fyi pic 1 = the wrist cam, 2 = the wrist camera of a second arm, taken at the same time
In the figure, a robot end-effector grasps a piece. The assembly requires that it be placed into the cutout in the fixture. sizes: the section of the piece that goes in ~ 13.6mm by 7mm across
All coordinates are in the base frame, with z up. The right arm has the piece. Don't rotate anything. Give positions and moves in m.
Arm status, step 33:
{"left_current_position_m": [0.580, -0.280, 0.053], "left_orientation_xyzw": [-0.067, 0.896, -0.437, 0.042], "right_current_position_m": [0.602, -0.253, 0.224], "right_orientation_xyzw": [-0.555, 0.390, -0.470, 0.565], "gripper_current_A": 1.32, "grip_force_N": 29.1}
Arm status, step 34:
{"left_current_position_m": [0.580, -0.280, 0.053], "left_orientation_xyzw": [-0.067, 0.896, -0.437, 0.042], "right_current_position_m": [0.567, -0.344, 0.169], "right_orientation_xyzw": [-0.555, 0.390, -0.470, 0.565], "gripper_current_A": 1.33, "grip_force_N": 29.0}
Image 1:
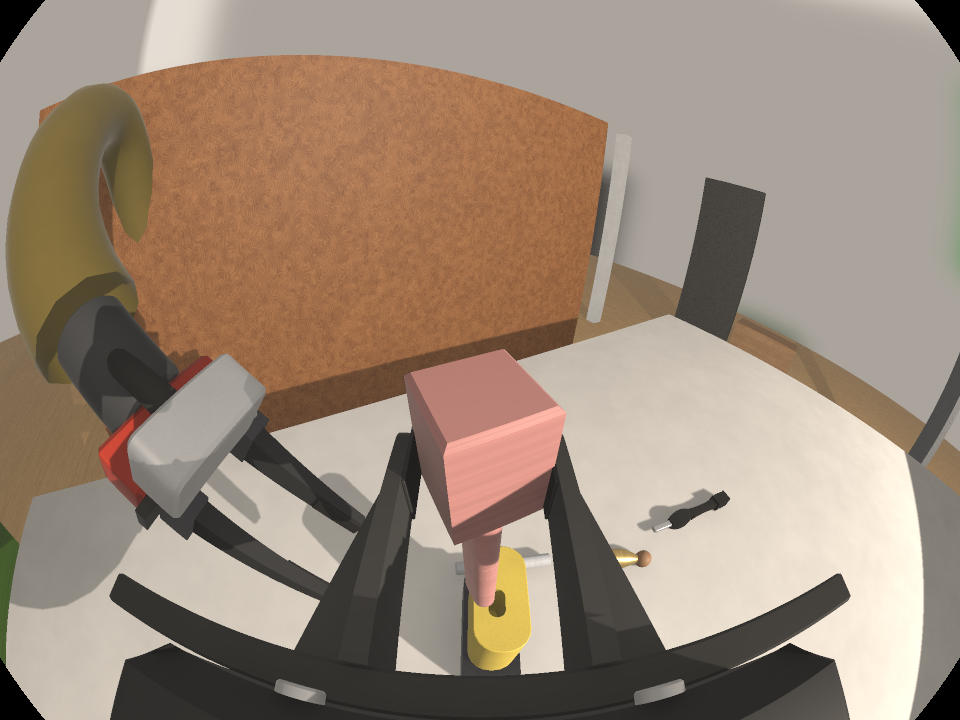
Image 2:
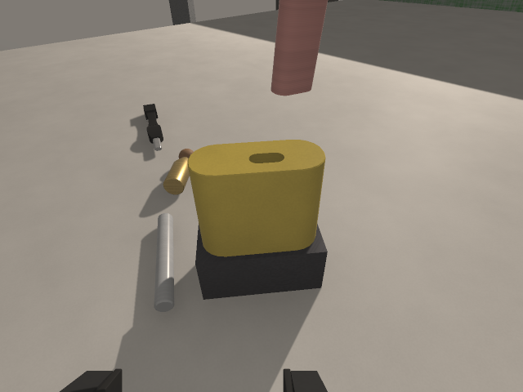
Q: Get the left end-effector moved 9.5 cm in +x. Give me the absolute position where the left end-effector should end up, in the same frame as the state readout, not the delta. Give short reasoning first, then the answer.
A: Now at [0.580, -0.280, 0.053]
Move by [0.095, 0.000, 0.000]
x: 0.580 + 0.095 = 0.675
y: -0.280 + 0.000 = -0.280
z: 0.053 + 0.000 = 0.053
Final answer: [0.675, -0.280, 0.053]
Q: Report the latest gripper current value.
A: 1.33 A
